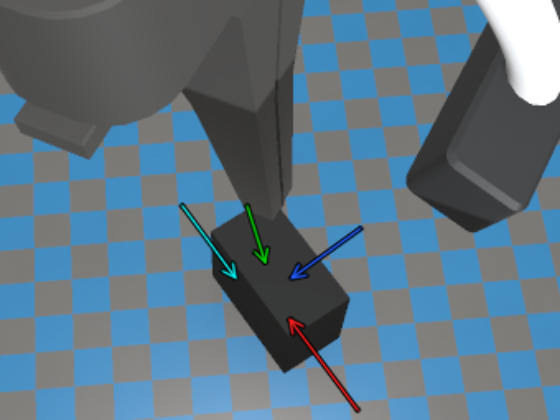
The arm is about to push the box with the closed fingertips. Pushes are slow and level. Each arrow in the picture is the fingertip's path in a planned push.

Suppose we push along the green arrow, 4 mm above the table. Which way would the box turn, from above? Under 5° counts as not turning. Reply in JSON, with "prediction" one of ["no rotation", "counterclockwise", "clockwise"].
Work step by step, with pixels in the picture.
The push goes from [247, 205] to [265, 262].
In the picture, it goes mostly down.
The center of mass is at [277, 286]. Projected to the push's height, it's at [275, 303].
The push's line passes through the center of mass.
Pushing down, through the center of mass, slides it with almost no turn.
Answer: {"prediction": "no rotation"}
